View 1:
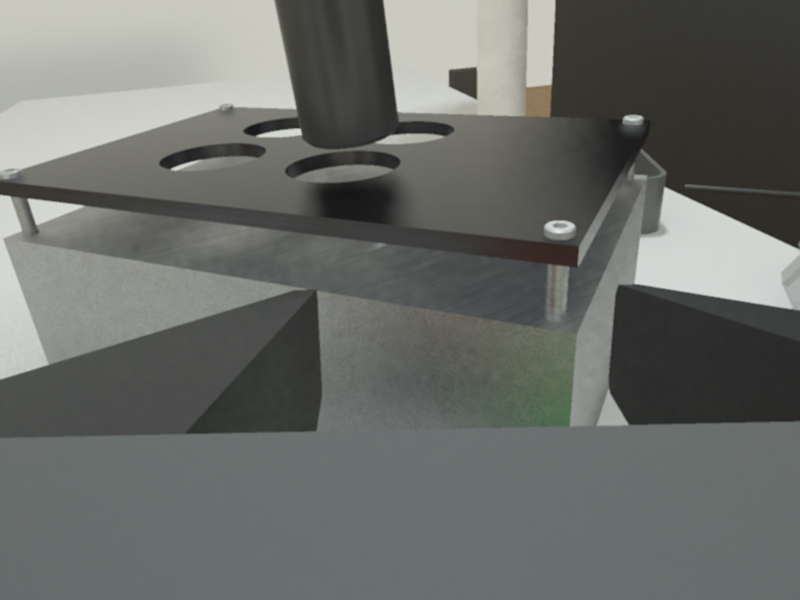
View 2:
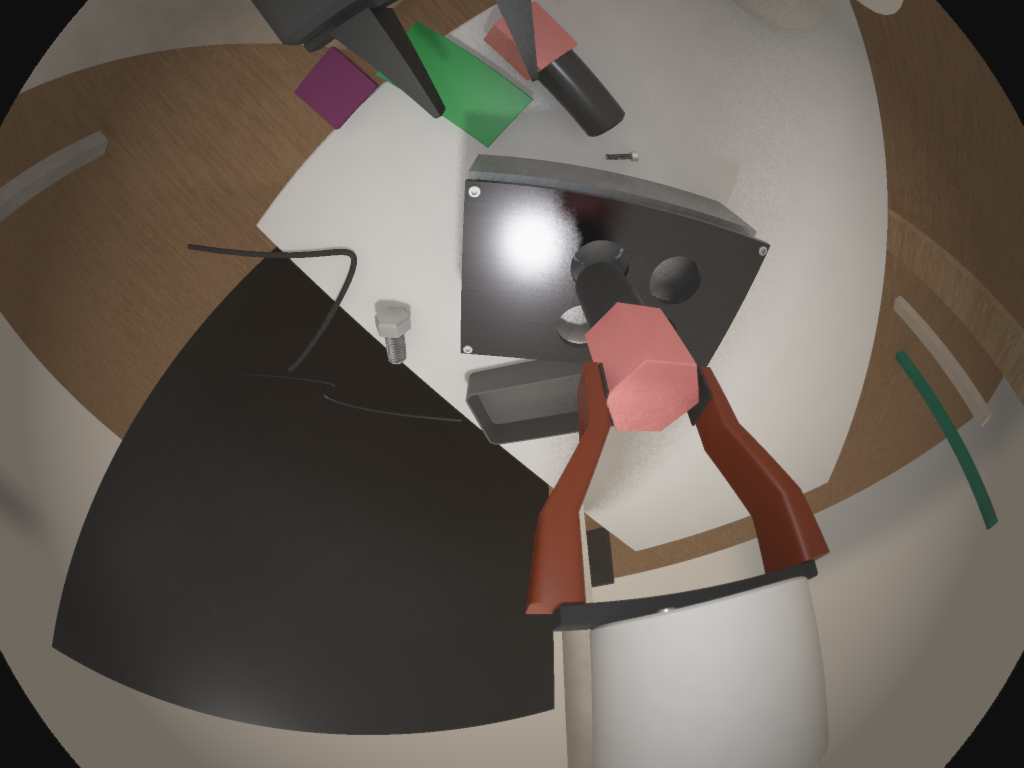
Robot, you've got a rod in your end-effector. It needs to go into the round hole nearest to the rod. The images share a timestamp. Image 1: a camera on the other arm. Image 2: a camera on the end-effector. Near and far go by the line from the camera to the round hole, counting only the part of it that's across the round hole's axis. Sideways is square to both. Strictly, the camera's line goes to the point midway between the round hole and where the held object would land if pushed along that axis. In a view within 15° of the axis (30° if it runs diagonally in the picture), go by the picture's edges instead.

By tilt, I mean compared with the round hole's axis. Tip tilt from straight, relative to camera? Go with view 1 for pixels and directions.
3.0° away from the camera.

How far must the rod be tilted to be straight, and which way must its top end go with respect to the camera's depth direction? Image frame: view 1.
3.0 degrees, top end away from the camera

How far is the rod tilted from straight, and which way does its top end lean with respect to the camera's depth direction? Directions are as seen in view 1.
3.0 degrees, top end toward the camera

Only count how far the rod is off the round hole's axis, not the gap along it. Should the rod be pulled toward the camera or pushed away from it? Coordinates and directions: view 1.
pulled

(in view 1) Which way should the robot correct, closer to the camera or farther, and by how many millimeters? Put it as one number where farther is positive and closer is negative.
-6.8 mm

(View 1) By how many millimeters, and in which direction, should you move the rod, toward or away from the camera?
6.8 mm toward the camera

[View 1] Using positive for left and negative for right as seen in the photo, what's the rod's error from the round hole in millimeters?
-3.7 mm

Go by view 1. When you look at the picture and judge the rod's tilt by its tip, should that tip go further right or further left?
The tip should go further left.

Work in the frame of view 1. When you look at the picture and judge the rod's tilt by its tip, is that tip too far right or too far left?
The tip is too far right.

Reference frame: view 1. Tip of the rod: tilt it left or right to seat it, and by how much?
Left by 4.1°
